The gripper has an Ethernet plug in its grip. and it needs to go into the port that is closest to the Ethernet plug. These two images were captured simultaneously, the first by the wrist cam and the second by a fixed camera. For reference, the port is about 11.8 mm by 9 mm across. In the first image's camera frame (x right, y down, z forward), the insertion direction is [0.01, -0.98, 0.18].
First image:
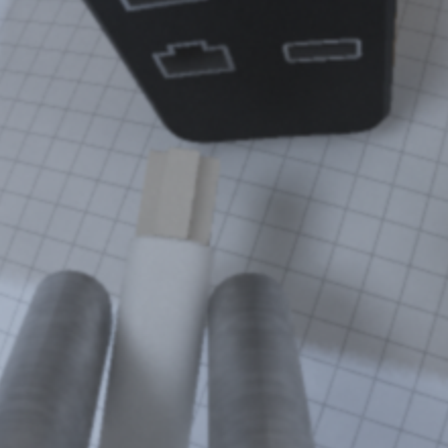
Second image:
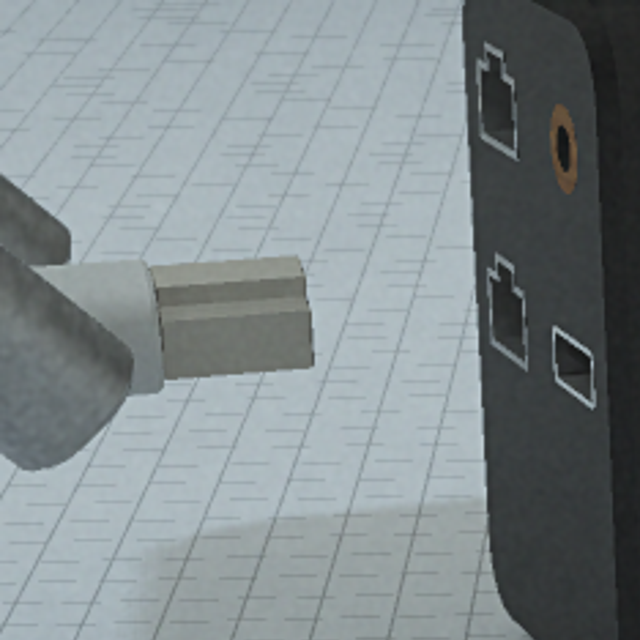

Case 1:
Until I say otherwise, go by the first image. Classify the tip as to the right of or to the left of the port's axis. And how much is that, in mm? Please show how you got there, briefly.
Tip at (185, 160), port at (194, 61)
Gap along the axis ≈ 21.0 mm
Pushed straight in, it lands at (188, 55)
Its miss has a component of 6.2 px to the left
Scale that way ≈ 5.57 px/mm
Offset = 6.2 / 5.57 = 1.1 mm
=> 1.1 mm left
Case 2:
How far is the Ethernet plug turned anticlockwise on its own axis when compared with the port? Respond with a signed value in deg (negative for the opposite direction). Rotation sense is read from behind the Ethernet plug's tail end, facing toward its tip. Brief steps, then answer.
Across its tip, its midline runs from (151, 156) to (220, 164)
Matched to the port, that would run from (152, 159) to (219, 161)
So it's rolled about 13° clockwise
=> -13
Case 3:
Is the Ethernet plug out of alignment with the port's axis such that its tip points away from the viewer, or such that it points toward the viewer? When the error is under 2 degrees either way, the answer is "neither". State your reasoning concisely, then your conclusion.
If it were straight, the Ethernet plug would be seen about 66° from end-on
It's seen about 69° from end-on
Its tail end leans 69 - 66 = 3° away from the viewer, so its tip points toward the viewer
=> toward
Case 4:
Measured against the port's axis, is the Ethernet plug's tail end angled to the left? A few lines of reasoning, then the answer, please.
Tip at (185, 160)
30 mm back along its center line: (158, 338)
If it were straight, that would be at (181, 339)
The difference has a component of 22.5 px to the left
At about 6.4 px/mm, that's 22.5 / 6.4 = 3.5 mm
Its tail end leans asin(3.5 / 30) = 7° that way, so its tip points to the right
=> yes
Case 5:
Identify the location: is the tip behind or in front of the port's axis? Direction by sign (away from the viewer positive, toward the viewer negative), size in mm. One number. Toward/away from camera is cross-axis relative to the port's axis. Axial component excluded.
-2.0
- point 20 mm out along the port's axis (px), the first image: (192, 160)
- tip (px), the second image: (305, 313)
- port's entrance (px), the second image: (507, 318)
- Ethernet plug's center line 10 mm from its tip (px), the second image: (205, 321)
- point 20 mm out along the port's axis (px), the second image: (318, 335)
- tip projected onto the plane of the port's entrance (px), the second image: (505, 296)
